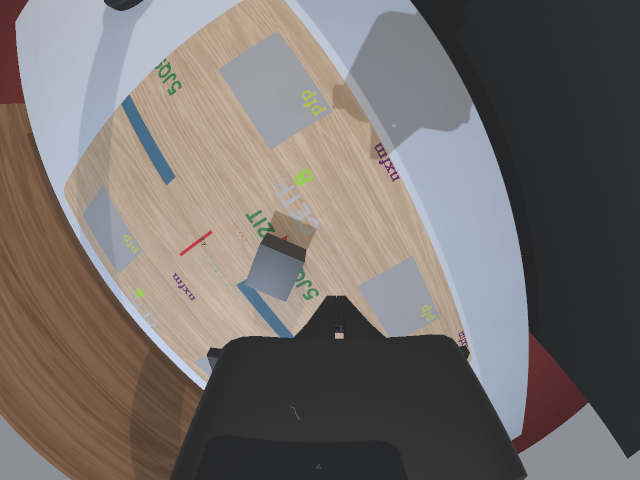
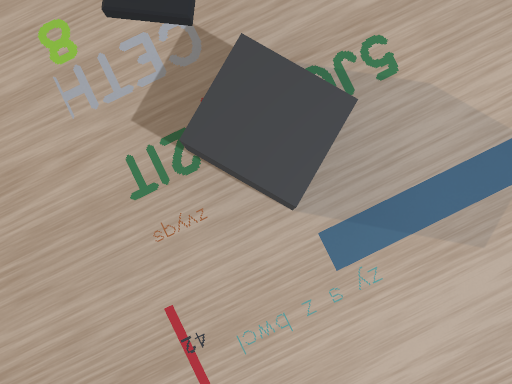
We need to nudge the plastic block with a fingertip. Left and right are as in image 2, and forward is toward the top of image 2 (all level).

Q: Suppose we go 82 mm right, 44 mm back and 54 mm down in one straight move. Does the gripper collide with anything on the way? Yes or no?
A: No
